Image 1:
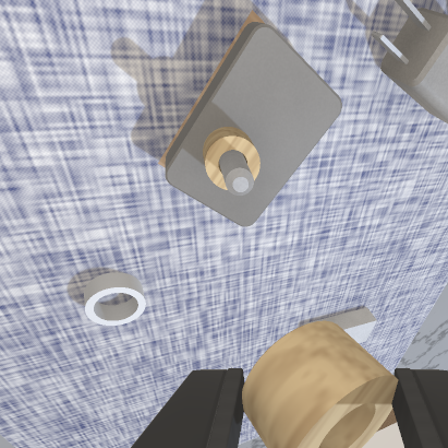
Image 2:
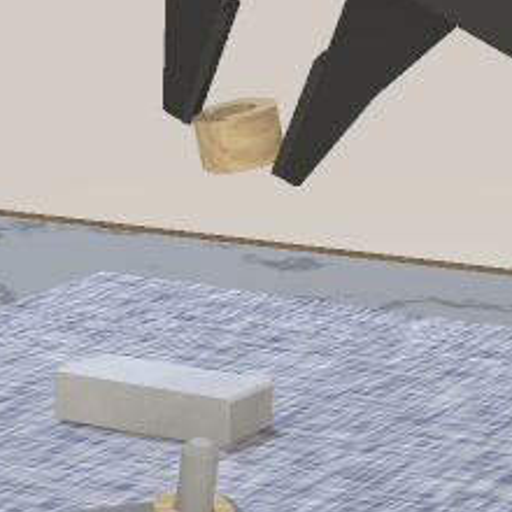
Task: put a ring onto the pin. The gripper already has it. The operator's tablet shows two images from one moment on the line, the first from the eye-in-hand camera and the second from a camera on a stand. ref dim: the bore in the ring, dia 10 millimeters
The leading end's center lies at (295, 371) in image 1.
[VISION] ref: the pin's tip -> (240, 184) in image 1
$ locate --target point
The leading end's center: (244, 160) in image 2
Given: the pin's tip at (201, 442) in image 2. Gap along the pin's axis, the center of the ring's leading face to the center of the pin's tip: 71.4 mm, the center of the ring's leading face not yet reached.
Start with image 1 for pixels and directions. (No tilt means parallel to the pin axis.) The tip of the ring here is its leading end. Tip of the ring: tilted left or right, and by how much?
Left by 19°
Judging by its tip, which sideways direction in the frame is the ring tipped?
Left
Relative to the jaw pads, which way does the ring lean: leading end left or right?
left
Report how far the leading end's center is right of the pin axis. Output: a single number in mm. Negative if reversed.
-2.2
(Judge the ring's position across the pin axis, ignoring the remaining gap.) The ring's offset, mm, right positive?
-2.2 mm
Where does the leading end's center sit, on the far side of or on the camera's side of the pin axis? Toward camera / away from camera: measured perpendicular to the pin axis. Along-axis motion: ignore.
camera's side
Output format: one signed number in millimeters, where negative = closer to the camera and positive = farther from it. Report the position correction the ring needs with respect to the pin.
0.7
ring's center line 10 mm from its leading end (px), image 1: (338, 421)
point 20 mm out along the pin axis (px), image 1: (252, 214)
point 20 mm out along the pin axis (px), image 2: (210, 365)
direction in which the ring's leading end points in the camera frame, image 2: [0.16, 0.90, 0.42]
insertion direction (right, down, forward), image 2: [-0.16, 0.85, 0.50]
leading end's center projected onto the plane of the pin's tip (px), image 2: (210, 445)
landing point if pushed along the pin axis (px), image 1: (233, 184)
